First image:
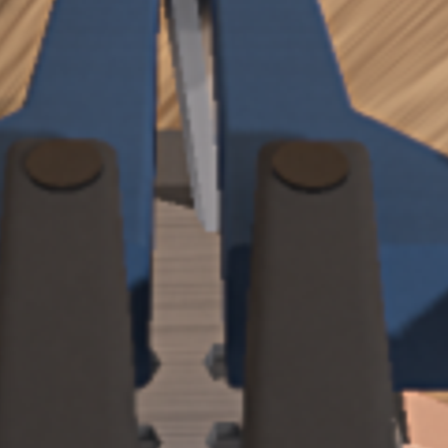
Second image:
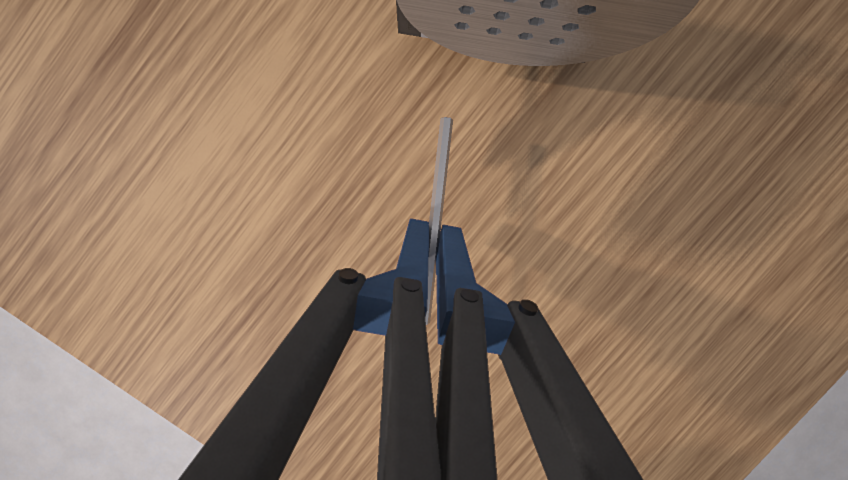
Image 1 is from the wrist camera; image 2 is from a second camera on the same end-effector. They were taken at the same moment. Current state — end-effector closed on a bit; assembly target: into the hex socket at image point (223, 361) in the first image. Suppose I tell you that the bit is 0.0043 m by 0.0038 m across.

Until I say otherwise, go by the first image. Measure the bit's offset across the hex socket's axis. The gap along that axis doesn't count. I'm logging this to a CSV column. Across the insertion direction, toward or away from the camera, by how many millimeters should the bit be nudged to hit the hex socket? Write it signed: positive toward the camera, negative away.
5.0

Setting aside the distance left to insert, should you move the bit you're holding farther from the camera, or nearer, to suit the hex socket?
Nearer
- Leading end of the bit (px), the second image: (446,118)
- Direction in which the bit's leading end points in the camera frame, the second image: [0.11, -0.99, -0.11]
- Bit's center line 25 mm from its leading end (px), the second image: (438,193)
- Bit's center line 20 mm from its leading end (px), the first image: (202,118)
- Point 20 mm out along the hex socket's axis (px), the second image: (452,92)
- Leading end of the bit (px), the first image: (215,216)

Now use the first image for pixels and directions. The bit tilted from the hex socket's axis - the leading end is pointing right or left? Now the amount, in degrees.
2° right
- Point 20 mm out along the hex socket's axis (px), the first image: (217,288)
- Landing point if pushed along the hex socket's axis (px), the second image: (459,33)
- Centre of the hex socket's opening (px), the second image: (461,26)
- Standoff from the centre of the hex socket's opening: 27.2 mm
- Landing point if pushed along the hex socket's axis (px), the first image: (223,321)
